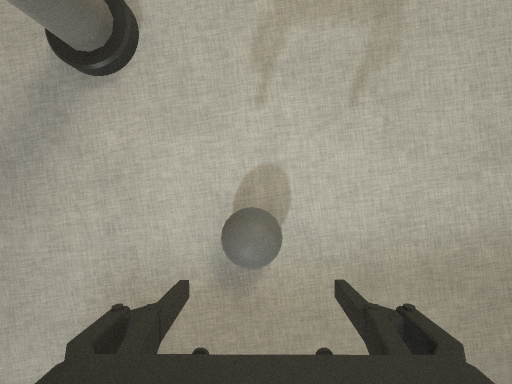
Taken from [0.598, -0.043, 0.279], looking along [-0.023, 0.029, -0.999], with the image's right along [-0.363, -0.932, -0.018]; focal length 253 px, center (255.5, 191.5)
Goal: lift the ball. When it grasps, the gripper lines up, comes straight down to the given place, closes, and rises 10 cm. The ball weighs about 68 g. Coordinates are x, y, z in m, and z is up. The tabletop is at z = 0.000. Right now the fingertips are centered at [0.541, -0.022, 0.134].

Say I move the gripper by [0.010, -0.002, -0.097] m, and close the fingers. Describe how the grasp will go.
It's held firmly, and lifts cleanly.
